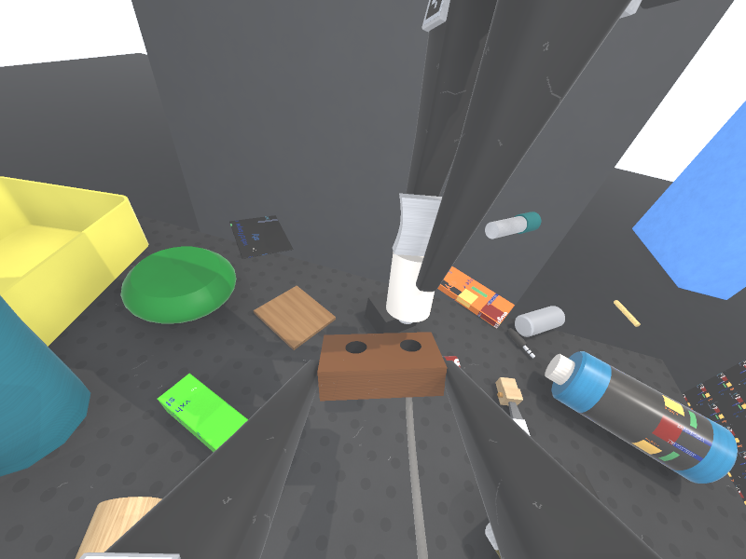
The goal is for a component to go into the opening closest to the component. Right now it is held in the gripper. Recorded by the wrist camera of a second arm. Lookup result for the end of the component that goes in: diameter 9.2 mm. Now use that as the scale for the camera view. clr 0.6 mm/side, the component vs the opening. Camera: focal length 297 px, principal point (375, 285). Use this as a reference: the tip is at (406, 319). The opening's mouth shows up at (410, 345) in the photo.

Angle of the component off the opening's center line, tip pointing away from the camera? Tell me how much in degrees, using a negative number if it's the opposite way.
5
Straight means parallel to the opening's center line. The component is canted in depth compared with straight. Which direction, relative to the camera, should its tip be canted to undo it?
Toward the camera
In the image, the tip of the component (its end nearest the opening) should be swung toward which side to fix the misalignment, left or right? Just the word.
right
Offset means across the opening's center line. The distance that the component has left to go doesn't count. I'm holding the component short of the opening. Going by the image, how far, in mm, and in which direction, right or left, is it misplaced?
3.0 mm, left
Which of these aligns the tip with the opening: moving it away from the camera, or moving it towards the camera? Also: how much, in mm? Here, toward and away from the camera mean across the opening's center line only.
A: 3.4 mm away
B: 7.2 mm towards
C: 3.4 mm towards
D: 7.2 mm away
B
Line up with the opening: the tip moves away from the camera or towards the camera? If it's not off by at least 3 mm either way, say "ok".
towards
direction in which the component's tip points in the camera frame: [-0.09, 0.87, 0.48]
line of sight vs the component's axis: 56 deg
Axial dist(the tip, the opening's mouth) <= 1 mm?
no
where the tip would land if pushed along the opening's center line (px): (405, 337)
